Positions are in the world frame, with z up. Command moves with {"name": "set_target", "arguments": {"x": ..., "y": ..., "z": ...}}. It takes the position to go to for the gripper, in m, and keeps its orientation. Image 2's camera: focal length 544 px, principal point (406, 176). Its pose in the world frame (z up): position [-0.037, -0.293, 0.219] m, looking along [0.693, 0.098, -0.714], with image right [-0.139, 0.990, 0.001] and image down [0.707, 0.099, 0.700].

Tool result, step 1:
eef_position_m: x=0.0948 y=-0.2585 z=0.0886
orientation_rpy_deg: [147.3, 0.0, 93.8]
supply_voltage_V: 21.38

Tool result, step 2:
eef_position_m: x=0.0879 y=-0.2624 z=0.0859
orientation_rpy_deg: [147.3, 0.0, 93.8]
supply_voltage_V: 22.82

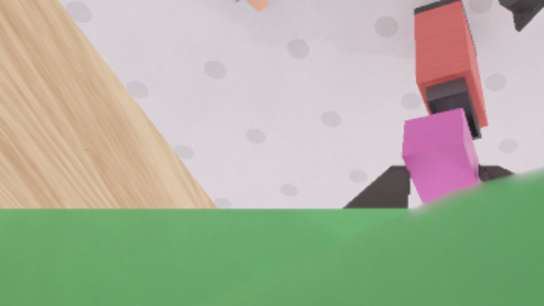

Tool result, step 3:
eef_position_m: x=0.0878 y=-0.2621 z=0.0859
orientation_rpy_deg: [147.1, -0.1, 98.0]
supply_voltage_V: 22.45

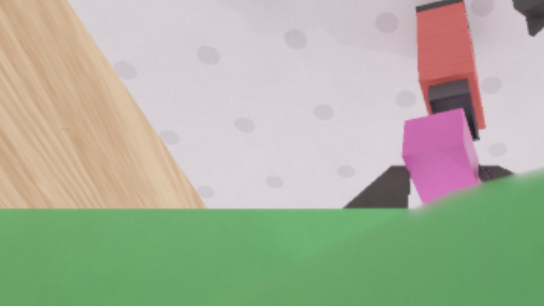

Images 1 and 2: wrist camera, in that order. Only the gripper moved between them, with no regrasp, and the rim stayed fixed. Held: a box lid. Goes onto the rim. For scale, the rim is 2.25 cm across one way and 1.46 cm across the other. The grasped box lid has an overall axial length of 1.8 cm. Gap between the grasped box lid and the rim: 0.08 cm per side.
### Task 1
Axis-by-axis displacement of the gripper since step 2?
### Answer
x=-0.0001 y=0.0003 z=0.0000
